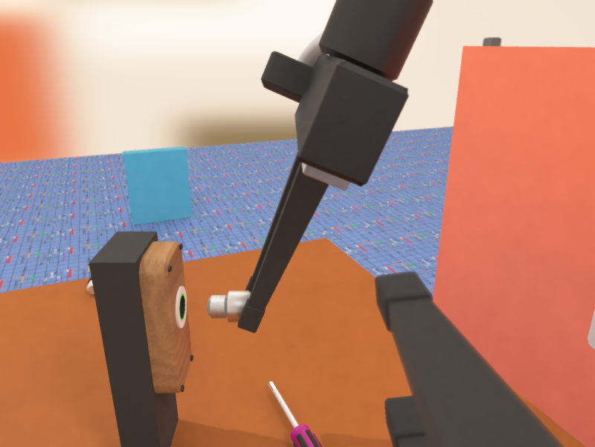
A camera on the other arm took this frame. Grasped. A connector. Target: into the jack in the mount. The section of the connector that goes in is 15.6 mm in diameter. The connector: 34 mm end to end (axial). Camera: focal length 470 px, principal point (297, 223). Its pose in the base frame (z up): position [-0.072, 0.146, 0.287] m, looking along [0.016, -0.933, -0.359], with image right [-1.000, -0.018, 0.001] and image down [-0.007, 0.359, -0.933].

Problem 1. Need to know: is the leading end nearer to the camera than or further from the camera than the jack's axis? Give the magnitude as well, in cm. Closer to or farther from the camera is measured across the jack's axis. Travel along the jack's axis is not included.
Unclear from this view: probably between 0.40 cm nearer and 0.90 cm further. I'd look again from closer, or from another side.
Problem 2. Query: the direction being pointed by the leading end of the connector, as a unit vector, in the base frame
[1.00, 0.04, 0.00]
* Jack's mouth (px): (182, 306)
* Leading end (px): (208, 306)
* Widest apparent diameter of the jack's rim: 24 px
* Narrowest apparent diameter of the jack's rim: 5 px
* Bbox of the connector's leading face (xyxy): [207, 298, 209, 314]
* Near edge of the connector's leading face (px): (207, 306)
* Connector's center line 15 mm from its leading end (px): (230, 306)
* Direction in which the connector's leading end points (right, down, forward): [-1.00, 0.01, -0.02]
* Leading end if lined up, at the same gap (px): (208, 306)
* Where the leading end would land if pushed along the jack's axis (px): (182, 307)
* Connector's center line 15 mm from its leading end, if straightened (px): (230, 306)
